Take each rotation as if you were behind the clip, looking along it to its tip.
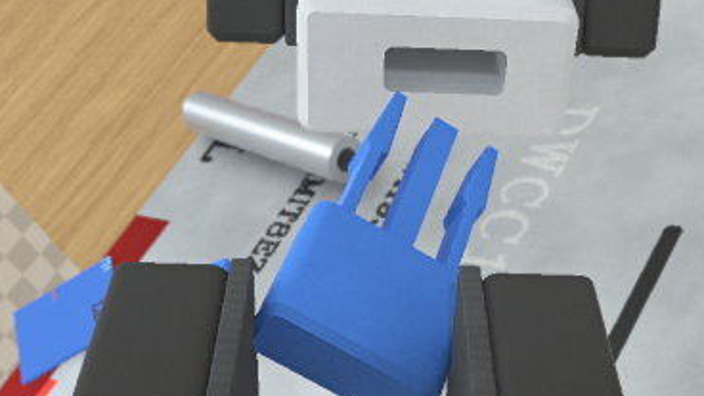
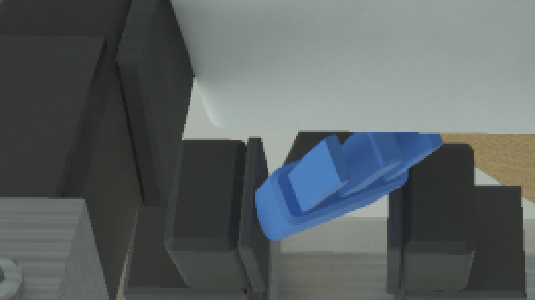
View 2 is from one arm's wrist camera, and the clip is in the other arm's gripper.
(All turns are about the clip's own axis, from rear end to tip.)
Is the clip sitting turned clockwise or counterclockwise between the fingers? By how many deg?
23.5 deg clockwise

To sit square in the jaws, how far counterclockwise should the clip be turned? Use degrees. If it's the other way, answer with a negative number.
23.5
